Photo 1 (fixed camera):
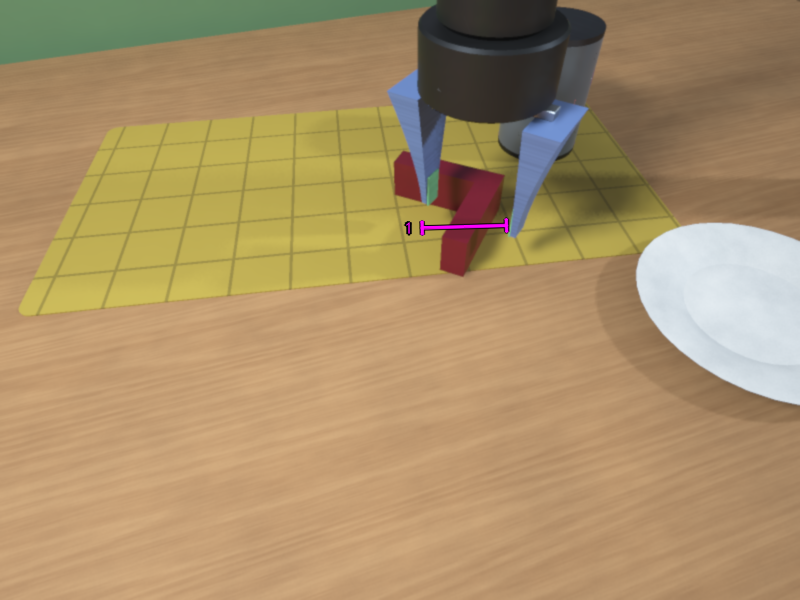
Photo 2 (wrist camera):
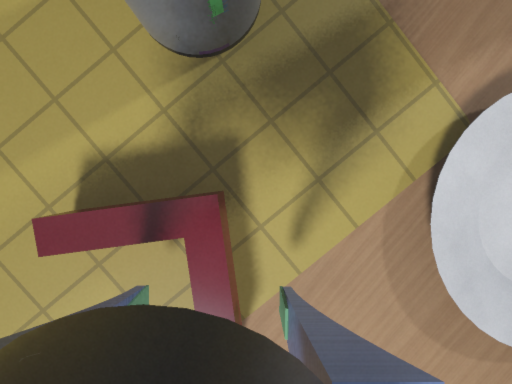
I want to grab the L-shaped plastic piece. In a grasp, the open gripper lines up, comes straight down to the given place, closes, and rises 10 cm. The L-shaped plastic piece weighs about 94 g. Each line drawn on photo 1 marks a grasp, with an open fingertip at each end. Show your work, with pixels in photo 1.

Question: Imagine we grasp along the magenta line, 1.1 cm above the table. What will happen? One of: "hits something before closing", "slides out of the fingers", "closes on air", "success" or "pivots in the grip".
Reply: Open fingertips: (422, 227) and (506, 225)
Way in: clear.
The fingers overlap it by 2.2 cm from their tips.
Width at the pads: 2.9 cm
Once gripped, the pads press on it head-on.
Weight: about 94 g
Center of mass: (456, 203), 2.5 cm horizontally from the middle of where it's gripped
The pads can hold that.
Answer: success
